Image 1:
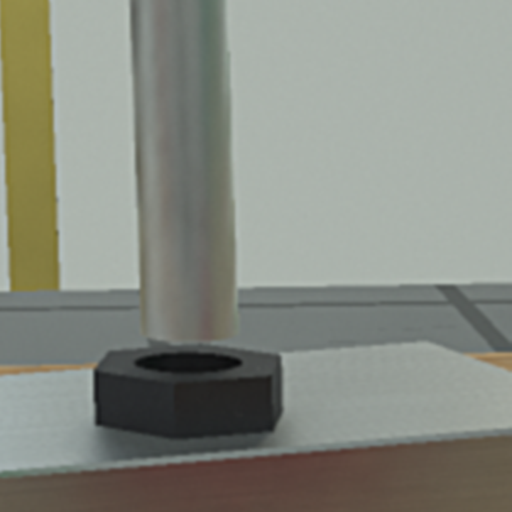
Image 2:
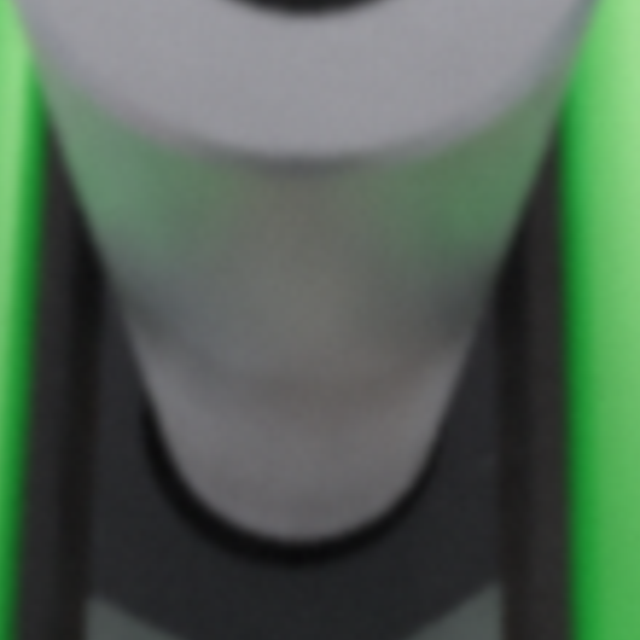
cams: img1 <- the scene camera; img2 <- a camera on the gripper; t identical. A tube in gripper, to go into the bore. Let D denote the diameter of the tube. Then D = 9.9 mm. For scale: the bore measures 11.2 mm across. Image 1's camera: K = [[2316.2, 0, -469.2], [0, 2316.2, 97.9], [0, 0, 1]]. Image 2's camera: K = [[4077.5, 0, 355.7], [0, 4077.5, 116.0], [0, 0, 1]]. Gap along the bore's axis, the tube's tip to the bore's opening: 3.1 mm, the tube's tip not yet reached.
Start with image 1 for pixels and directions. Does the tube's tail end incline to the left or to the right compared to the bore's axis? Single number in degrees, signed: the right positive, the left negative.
0
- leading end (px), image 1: (189, 332)
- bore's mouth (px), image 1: (187, 362)
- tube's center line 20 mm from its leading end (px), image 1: (183, 144)
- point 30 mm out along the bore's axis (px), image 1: (178, 79)
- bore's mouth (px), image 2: (292, 416)
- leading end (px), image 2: (300, 400)
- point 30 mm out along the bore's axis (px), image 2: (293, 321)
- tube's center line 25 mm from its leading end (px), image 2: (301, 320)
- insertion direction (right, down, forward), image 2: [-0.02, 0.17, 0.99]
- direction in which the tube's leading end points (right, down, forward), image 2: [-0.01, 0.16, 0.99]
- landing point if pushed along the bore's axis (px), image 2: (299, 408)
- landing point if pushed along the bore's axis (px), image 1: (190, 362)
